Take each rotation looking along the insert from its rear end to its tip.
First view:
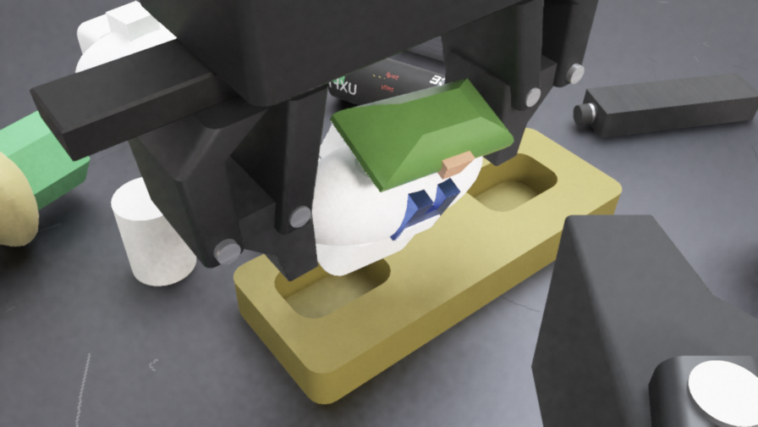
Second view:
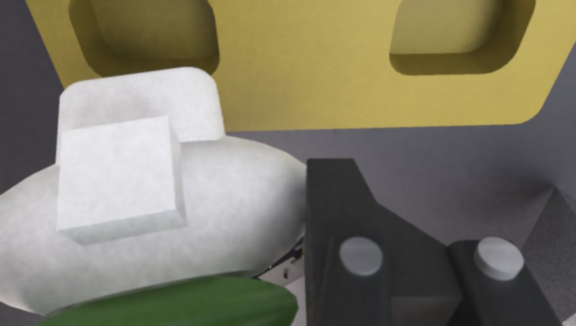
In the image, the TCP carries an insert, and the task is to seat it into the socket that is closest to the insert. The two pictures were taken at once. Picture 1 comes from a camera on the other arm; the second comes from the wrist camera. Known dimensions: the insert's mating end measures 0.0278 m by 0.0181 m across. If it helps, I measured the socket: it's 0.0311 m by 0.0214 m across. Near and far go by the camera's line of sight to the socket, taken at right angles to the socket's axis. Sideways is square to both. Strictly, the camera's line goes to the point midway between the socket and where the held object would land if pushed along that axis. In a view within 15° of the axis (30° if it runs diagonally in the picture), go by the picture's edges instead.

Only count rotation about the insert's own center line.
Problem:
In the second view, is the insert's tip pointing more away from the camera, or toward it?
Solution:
Away
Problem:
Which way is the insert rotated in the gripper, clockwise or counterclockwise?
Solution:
Clockwise
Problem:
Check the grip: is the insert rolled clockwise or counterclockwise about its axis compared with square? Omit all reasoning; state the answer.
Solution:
Clockwise
